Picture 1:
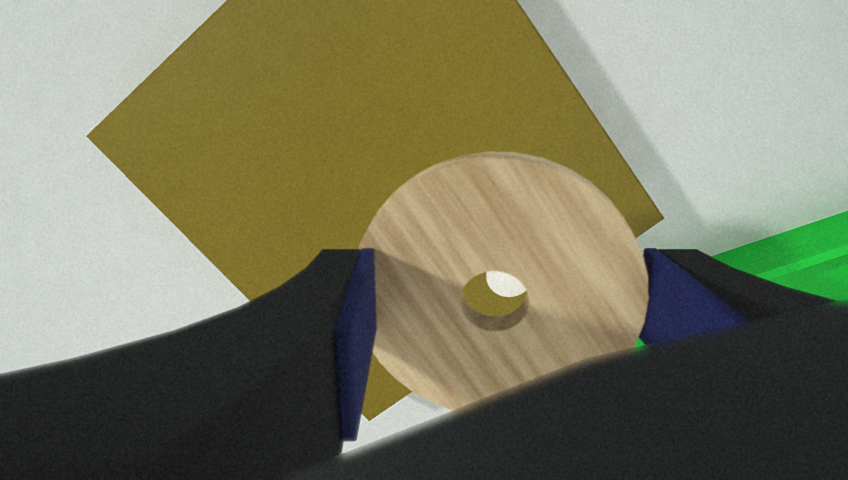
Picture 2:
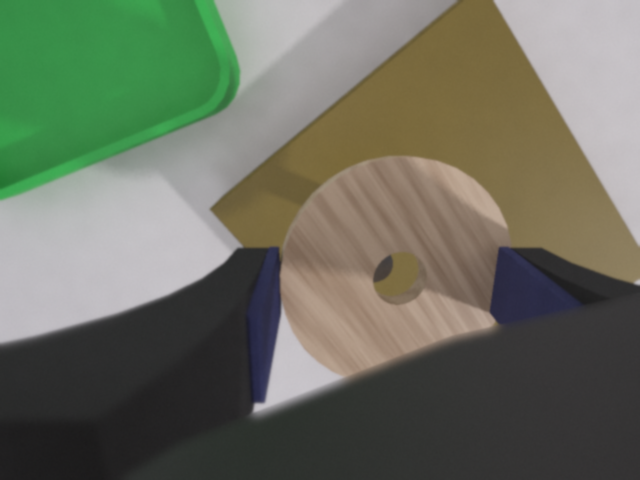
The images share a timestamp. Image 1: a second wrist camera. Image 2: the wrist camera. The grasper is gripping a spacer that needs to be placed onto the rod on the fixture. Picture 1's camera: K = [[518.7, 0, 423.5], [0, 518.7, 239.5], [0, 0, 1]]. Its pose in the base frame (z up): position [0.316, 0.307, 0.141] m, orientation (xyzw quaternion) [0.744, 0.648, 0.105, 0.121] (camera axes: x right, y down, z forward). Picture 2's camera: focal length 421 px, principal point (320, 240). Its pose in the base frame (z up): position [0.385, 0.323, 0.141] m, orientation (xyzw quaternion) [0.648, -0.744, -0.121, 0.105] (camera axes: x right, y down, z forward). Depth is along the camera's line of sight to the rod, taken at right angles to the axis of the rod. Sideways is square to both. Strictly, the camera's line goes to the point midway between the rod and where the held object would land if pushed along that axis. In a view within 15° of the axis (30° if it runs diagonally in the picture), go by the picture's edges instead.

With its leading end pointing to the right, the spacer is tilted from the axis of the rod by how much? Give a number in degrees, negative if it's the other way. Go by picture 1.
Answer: 9
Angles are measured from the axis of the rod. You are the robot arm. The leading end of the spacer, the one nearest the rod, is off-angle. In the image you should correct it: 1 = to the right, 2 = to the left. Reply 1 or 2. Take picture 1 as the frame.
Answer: 2
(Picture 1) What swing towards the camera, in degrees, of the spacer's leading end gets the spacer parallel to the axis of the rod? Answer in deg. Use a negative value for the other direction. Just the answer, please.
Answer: -1
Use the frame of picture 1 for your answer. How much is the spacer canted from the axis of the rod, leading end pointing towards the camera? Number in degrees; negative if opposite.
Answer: 1
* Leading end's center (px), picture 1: (494, 288)
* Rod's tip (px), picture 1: (510, 275)
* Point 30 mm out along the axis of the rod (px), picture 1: (551, 374)
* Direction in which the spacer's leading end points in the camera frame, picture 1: [0.13, -0.38, 0.91]
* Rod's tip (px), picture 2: (373, 264)
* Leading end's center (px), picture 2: (392, 271)
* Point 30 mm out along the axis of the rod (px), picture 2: (399, 344)
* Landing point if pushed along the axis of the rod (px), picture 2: (389, 262)
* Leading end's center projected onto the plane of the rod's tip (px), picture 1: (491, 277)
